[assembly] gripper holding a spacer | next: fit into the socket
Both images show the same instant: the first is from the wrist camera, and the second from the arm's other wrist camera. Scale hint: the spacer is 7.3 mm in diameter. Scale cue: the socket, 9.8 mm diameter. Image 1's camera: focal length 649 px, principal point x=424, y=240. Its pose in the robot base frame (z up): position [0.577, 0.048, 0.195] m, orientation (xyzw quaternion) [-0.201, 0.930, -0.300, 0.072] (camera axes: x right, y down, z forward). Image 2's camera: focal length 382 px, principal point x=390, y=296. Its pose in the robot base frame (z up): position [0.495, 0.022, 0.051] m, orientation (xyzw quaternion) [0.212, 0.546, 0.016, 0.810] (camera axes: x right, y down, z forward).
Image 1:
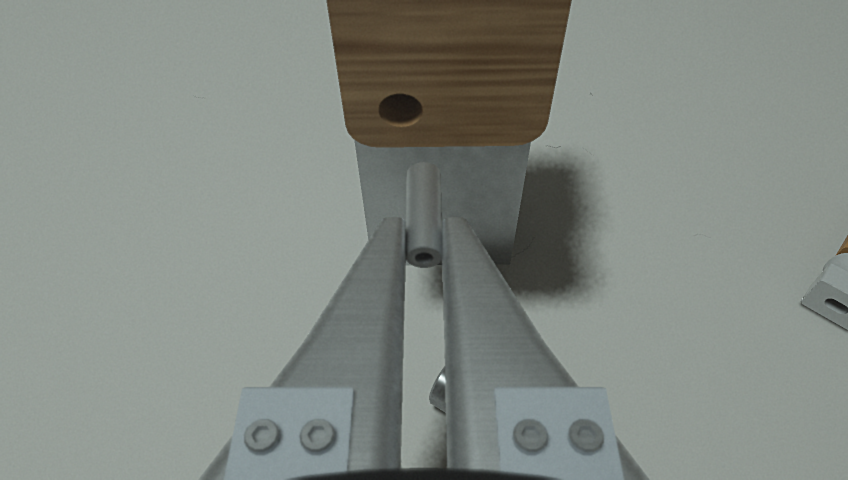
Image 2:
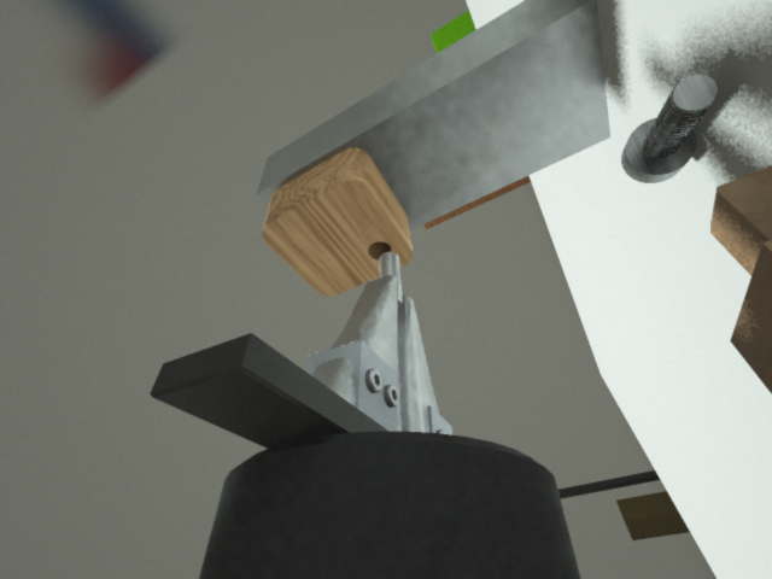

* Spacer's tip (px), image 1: x=423, y=174
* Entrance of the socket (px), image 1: x=400, y=110
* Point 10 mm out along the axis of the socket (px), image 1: x=399, y=143
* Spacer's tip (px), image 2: x=389, y=259
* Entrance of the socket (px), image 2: x=379, y=251
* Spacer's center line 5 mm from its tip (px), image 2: x=389, y=268
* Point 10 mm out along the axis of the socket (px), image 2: x=380, y=268
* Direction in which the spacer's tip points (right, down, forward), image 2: [-0.04, -0.75, 0.66]
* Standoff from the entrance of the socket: 13.3 mm
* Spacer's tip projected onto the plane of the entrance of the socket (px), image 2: x=387, y=236
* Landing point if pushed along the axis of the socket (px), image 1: x=423, y=130
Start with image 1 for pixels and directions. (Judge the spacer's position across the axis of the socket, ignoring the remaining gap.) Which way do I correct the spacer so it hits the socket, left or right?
left
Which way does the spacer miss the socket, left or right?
right
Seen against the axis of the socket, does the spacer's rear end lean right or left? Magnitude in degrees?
0°
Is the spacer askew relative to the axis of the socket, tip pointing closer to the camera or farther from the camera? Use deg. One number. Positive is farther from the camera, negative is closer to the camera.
1
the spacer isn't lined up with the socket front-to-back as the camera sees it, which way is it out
back, away from the camera
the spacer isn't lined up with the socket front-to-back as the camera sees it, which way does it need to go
forward, toward the camera
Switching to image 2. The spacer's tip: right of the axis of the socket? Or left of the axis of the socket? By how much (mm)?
3.3 mm right
